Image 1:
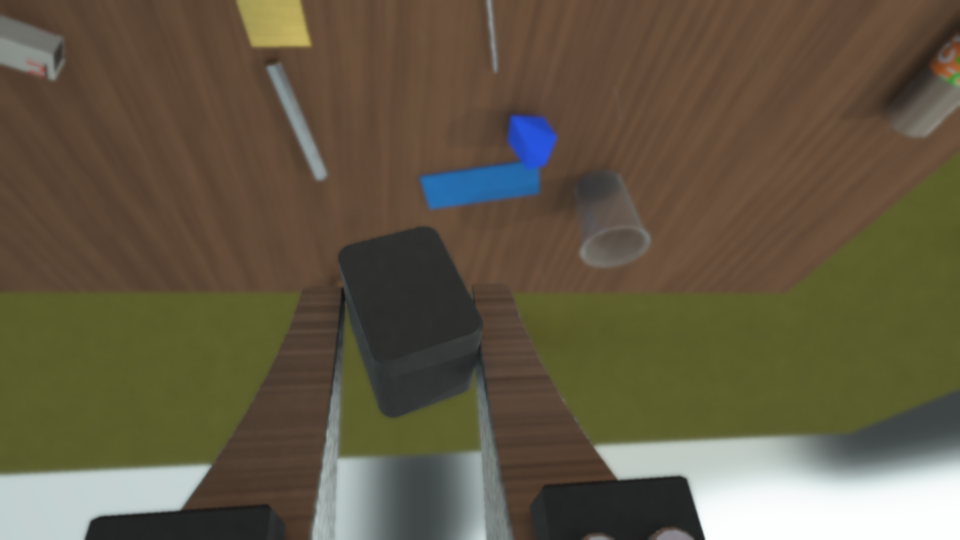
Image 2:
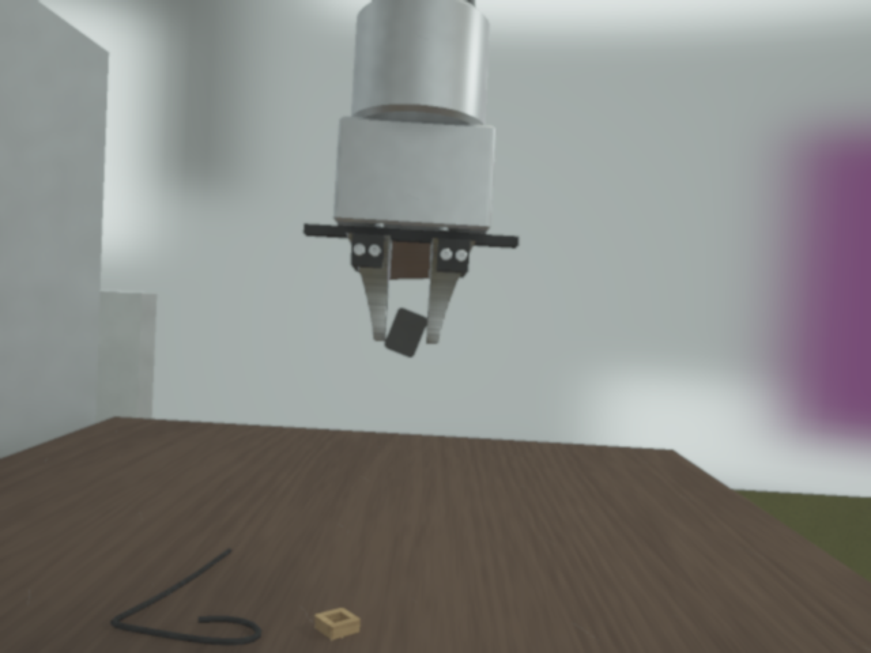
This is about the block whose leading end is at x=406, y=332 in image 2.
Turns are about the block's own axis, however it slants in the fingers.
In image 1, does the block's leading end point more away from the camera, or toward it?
away
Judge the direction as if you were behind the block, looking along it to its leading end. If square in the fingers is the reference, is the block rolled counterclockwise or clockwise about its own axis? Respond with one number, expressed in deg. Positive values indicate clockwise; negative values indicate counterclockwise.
-19
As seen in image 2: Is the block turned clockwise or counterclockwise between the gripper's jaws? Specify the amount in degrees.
clockwise, 19°
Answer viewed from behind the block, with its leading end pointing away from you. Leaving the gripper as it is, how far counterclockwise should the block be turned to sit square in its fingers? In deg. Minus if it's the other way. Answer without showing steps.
-19
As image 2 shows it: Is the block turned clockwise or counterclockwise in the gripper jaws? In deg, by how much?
clockwise, 19°
